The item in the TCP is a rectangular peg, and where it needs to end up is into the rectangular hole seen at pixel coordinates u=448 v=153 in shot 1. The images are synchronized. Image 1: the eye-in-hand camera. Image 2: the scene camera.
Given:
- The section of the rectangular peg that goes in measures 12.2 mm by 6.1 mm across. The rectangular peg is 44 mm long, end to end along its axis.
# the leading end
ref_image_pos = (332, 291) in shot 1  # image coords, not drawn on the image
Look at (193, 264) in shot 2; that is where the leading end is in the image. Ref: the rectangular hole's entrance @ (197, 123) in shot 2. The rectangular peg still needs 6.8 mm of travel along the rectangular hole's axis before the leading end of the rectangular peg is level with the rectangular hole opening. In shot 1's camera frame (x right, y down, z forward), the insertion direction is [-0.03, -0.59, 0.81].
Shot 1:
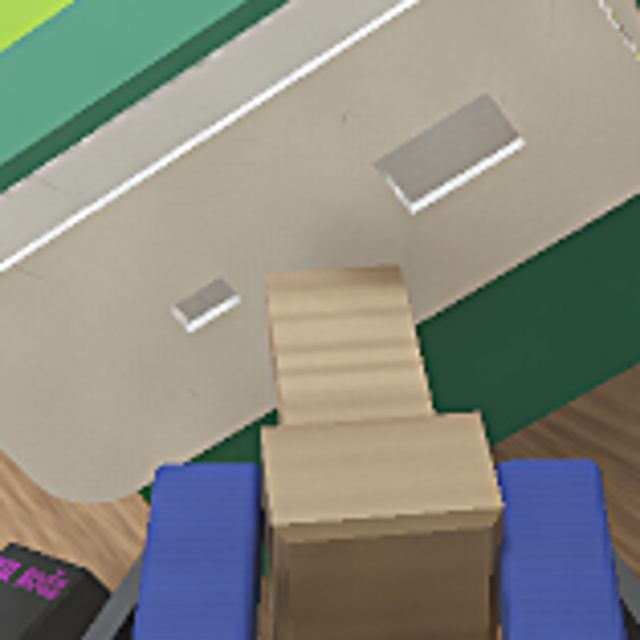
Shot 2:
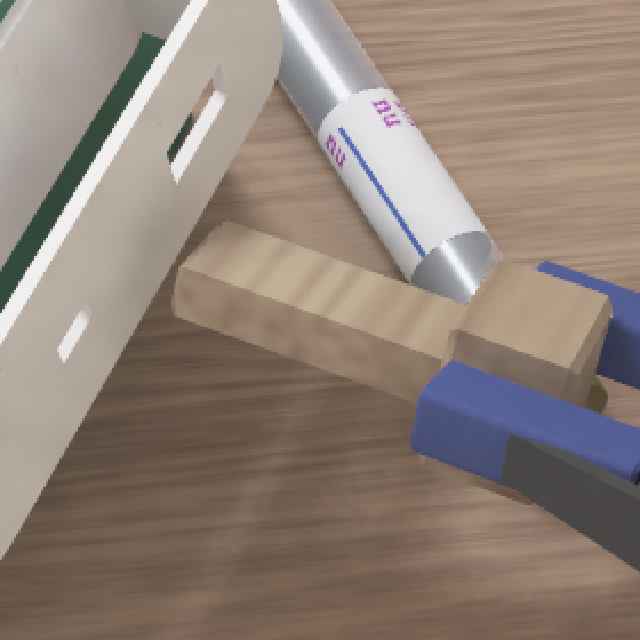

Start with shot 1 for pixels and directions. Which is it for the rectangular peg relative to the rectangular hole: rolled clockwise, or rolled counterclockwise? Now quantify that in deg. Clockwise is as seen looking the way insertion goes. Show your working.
Across its leading end, its midline runs from (274, 295) to (389, 288)
Matched to the rectangular hole, that would run from (285, 321) to (379, 261)
So it's rolled about 35° clockwise
So: Clockwise, 35°
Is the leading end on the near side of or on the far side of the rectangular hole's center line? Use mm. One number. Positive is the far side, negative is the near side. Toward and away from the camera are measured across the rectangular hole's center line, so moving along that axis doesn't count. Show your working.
Shot 1: leading end at (332, 291), rectangular hole at (448, 153)
Shot 2: leading end at (193, 264), rectangular hole at (197, 123)
Let g be the gap along the axis, d the offset away from shot 1's camera, and s the offset to the right in shot 1
s ≈ -10.9 mm
In shot 1 it looks 11.8 mm out along the axis: 0.45 g + 0.89 d + 0.06 s = 11.8
In shot 2 it looks 4.6 mm out along the axis: 0.93 g + 0.18 d + 0.33 s = 4.6
Solving: g = 6.8 mm, d = 10.6 mm
So: 10.6
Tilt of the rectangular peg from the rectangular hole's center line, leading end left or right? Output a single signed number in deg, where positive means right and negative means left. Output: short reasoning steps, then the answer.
Leading end at (332, 291)
30 mm back along its center line: (369, 495)
If it were straight, that would be at (327, 480)
The difference has a component of 41.1 px right
At about 12.44 px/mm, that's 41.1 / 12.44 = 3.3 mm
Its tail end leans asin(3.3 / 30) = 6° that way, so its leading end points left
So: -6
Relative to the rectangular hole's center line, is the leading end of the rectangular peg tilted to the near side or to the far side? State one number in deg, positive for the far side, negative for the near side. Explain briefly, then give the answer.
If it were straight, the rectangular peg would be seen about 30° from end-on
It's seen about 34° from end-on
Its tail end leans 34 - 30 = 4° to the far side, so its leading end points to the near side
So: -4
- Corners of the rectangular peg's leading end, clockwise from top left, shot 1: (273, 275), (389, 268), (389, 307), (275, 315)
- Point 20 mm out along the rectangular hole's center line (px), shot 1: (456, 261)
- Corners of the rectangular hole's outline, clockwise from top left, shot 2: (219, 63), (228, 95), (176, 183), (166, 153)
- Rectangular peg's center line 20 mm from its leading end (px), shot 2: (366, 326)
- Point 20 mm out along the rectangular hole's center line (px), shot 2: (360, 180)
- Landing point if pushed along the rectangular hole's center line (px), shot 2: (138, 244)
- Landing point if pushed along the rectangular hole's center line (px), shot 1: (332, 255)
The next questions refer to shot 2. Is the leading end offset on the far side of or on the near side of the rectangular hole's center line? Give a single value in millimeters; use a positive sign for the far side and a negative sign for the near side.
-4.1
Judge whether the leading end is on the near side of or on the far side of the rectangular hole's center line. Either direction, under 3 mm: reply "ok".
Near side
